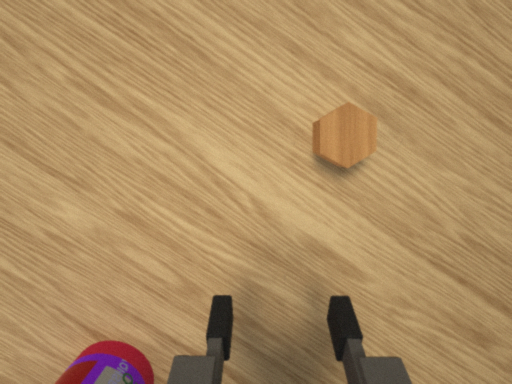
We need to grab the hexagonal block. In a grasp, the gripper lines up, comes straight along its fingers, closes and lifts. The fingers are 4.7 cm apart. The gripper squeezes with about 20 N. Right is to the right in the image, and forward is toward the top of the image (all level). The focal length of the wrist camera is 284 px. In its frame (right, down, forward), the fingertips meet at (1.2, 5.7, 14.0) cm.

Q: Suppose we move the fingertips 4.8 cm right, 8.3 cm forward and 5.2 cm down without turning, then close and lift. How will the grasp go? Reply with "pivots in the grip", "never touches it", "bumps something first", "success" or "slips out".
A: success

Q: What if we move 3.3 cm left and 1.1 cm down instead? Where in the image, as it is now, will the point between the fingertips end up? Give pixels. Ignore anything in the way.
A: (216, 295)

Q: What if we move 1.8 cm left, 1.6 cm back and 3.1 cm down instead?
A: (246, 303)

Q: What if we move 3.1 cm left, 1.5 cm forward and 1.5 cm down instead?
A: (221, 266)

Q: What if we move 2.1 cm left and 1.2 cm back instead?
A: (237, 329)
